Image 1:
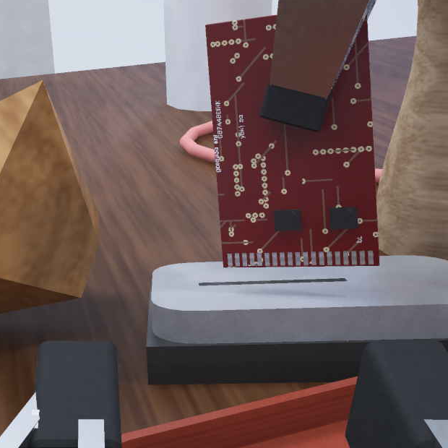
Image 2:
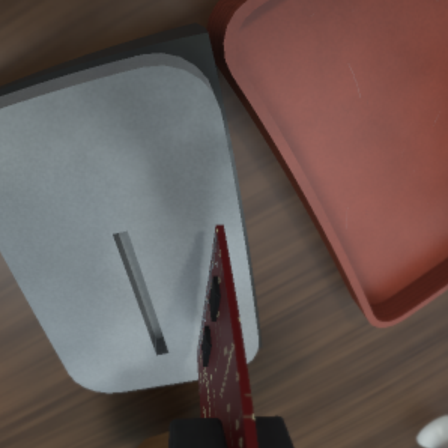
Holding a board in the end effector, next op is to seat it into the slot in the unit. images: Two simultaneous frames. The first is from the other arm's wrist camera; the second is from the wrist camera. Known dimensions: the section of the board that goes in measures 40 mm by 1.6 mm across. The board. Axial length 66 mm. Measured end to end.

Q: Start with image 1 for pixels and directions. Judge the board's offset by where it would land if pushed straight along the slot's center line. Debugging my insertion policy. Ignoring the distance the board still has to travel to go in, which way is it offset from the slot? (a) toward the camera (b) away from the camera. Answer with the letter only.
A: a
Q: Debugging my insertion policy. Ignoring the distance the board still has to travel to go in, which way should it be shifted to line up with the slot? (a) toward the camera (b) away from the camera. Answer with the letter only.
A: b
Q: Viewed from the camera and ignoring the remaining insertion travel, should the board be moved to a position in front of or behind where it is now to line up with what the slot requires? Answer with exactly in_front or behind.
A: behind
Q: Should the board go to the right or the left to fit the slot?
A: It should go to the left.
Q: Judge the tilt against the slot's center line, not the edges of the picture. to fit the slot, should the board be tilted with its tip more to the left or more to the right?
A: left
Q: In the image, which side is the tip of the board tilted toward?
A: Right
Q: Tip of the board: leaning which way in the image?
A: Right
